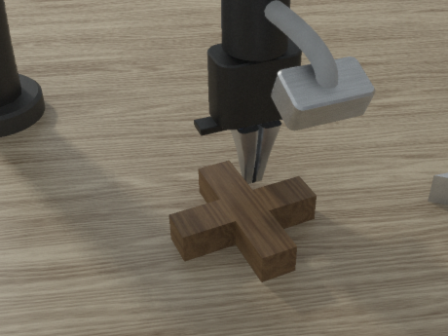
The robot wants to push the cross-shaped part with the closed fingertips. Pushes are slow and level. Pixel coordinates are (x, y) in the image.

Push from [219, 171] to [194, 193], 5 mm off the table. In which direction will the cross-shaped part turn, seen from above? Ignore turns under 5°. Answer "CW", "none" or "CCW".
CCW
